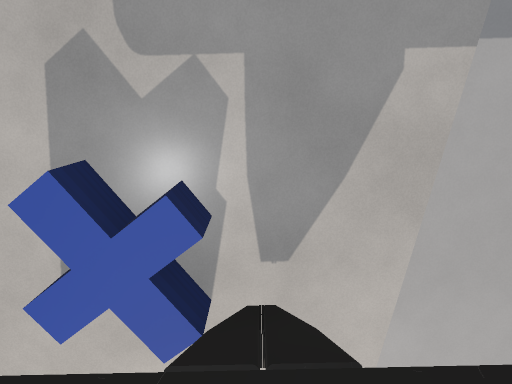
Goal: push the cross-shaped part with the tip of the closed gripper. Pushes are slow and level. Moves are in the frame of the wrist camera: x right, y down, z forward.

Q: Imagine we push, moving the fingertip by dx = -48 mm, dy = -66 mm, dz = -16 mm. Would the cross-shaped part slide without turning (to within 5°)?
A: No

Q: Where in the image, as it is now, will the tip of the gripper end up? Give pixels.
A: (131, 159)

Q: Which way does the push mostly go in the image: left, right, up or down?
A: up

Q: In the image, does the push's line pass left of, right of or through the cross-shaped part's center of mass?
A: Right of it
